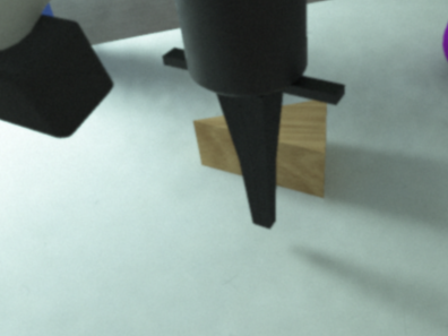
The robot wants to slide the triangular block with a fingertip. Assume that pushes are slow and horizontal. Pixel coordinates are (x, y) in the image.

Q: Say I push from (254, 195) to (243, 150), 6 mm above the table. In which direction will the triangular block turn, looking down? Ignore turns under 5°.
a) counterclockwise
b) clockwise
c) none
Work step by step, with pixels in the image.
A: In the image, it goes mostly up.
The center of mass is at (282, 145). Projected to the push's height, it's at (283, 161).
The push's line passes left of the center of mass.
Pushing up, left of the center of mass, turns it clockwise.
Answer: b
